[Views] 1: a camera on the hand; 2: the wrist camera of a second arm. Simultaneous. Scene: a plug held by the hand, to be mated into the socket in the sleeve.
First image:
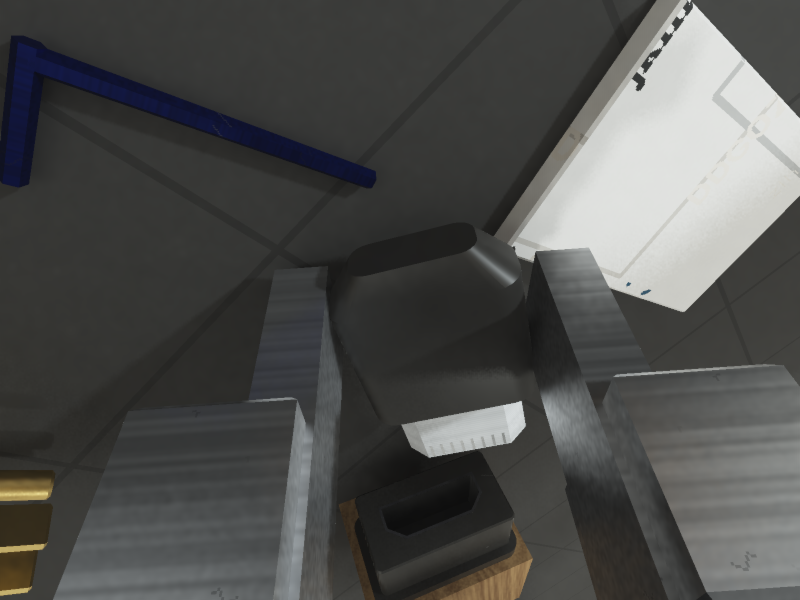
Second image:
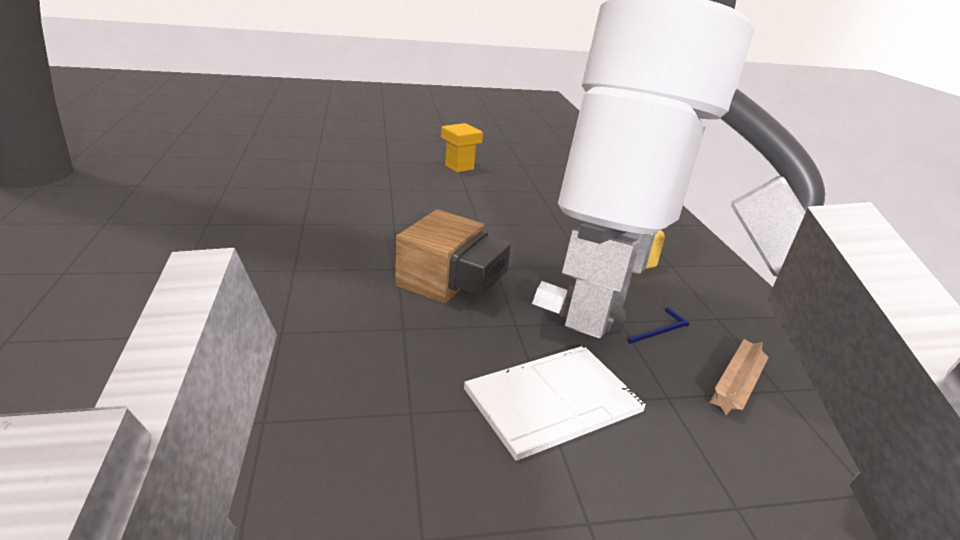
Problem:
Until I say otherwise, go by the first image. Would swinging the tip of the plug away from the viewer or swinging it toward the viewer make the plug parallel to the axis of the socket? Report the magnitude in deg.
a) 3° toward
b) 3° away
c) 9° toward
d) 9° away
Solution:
b

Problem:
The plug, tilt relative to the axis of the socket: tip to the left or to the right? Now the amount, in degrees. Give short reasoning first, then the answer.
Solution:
Tip at (467, 434)
30 mm back along its center line: (435, 329)
If it were straight, that would be at (473, 334)
The difference has a component of 38.1 px to the left
At about 6.22 px/mm, that's 38.1 / 6.22 = 6.1 mm
Its back end leans asin(6.1 / 30) = 12° that way, so its tip points to the right
So: right, 12°

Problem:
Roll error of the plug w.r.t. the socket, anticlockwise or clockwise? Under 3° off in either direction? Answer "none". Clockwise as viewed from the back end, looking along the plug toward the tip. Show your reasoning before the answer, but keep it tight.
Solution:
Across its tip, its midline runs from (411, 444) to (525, 423)
Matched to the socket, that would run from (414, 459) to (518, 409)
So it's rolled about 18° clockwise
So: clockwise

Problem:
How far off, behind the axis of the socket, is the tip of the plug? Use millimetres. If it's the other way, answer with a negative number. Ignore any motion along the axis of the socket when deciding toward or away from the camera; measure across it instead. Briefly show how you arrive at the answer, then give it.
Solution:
The first image: tip at (467, 434), socket at (433, 506)
The second image: tip at (537, 291), socket at (496, 269)
Let g be the gap along the axis, d the offset away from the first image's camera, and s the offset to the right in the first image
s ≈ 7.2 mm
In the first image it looks 13.4 mm out along the axis: 0.4 g + 0.92 d - 0.07 s = 13.4
In the second image it looks 24.1 mm out along the axis: 0.94 g + 0.04 d - 0.33 s = 24.1
Solving: g = 28.0 mm, d = 2.9 mm
So: 2.9

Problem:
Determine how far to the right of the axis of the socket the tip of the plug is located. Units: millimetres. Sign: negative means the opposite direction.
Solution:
7.2

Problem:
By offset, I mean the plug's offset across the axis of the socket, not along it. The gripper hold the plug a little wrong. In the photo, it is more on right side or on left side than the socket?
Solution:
Right side

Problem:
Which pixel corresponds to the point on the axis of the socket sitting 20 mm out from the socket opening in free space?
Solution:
(431, 465)

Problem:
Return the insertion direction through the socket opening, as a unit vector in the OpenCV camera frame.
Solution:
[0.06, 0.72, 0.69]

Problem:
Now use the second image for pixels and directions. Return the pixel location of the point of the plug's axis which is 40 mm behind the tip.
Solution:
(610, 317)

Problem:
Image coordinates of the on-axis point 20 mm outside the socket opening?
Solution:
(529, 280)

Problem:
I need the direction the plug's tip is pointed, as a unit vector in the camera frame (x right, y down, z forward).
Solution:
[-0.93, -0.34, 0.14]

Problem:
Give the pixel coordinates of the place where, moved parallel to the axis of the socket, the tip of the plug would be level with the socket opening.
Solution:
(490, 275)

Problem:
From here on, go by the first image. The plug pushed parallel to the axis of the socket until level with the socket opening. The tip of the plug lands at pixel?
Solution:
(463, 495)

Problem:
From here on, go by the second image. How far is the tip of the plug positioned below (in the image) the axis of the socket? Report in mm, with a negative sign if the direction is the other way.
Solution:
4.0

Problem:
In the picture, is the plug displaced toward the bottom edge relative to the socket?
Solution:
Yes

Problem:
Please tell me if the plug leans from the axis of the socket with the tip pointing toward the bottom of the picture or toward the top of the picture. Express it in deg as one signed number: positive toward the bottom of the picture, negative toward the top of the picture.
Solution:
-1
